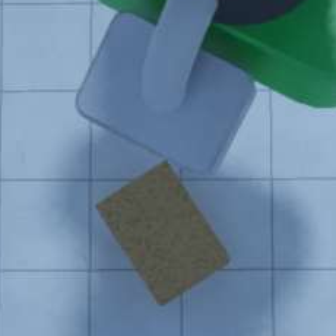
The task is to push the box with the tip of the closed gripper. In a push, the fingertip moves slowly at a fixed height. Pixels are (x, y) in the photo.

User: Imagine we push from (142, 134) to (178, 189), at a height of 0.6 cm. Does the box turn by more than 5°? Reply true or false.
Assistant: true
